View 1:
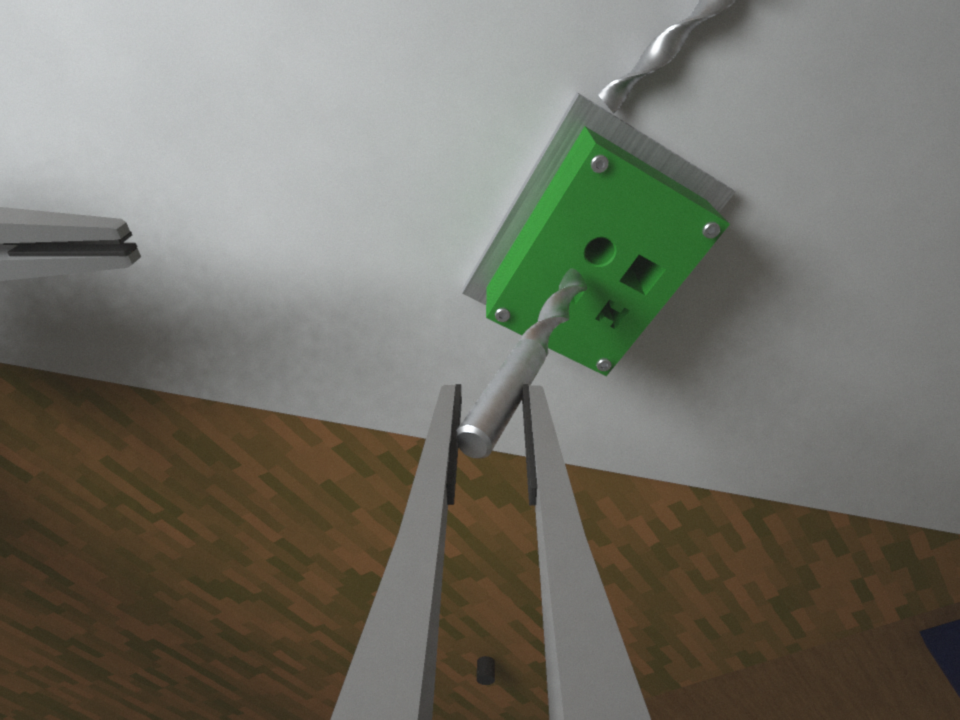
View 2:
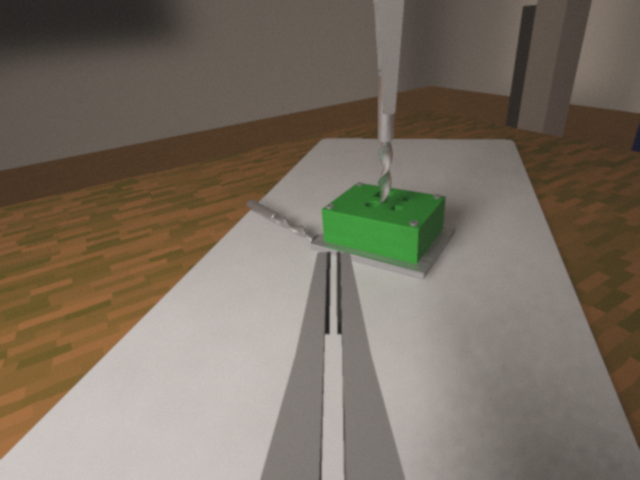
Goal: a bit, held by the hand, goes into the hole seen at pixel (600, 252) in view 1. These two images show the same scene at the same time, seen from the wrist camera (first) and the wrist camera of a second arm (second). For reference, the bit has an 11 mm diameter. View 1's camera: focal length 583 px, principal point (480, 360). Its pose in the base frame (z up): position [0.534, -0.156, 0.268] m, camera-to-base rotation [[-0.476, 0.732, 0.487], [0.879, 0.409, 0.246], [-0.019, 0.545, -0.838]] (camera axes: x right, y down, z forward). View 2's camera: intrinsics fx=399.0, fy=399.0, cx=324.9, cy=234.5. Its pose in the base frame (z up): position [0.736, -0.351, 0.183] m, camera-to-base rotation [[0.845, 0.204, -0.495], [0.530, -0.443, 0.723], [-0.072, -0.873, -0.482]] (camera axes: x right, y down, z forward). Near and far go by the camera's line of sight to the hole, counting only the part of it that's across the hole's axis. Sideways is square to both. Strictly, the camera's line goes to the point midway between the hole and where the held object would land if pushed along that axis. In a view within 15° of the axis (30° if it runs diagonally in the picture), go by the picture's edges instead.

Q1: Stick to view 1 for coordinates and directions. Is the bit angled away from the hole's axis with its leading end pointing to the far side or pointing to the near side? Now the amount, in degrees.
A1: 9° to the far side

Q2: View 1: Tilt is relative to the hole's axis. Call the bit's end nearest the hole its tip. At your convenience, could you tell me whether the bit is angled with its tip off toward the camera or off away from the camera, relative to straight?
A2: Away

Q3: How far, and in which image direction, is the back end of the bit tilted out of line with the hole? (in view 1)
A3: 19° to the left

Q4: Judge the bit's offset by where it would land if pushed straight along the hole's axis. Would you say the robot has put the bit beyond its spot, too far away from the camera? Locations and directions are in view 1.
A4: Yes

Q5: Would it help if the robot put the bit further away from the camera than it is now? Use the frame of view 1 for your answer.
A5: No

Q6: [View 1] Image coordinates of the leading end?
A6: (577, 279)

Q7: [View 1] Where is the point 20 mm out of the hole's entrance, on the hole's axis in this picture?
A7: (607, 272)

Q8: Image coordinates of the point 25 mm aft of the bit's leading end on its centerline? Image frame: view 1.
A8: (561, 304)

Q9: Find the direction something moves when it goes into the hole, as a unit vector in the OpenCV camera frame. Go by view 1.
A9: [0.02, -0.55, 0.84]

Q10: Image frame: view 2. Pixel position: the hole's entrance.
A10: (372, 204)

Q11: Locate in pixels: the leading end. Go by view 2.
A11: (384, 200)

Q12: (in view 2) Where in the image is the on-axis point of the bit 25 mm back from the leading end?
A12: (384, 178)

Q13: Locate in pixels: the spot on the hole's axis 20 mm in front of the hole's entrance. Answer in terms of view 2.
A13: (372, 182)

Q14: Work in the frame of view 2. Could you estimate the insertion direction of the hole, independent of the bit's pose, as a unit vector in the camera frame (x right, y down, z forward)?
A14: [0.07, 0.87, 0.48]

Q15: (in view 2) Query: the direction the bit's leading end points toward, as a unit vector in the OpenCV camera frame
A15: [0.10, 0.64, 0.76]

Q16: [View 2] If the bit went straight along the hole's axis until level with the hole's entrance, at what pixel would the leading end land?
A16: (384, 208)

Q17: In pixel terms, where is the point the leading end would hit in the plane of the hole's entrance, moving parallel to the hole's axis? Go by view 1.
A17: (575, 272)

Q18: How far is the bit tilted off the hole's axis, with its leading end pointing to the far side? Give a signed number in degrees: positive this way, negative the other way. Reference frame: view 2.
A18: 21

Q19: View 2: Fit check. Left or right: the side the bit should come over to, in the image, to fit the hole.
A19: Left

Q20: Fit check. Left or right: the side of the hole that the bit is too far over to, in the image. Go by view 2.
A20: Right

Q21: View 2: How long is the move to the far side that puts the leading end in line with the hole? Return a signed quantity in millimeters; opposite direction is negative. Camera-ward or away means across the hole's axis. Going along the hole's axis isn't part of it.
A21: 9
